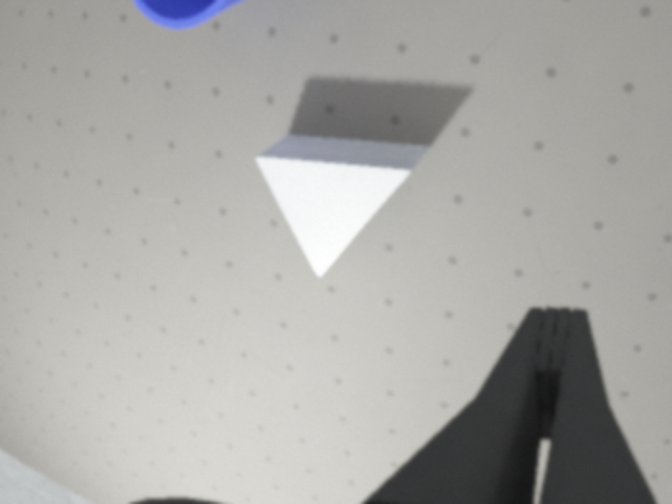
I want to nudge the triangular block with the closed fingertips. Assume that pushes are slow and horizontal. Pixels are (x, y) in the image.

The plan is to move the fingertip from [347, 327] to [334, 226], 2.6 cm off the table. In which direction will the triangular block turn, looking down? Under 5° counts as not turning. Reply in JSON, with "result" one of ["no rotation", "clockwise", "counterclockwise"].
{"result": "clockwise"}
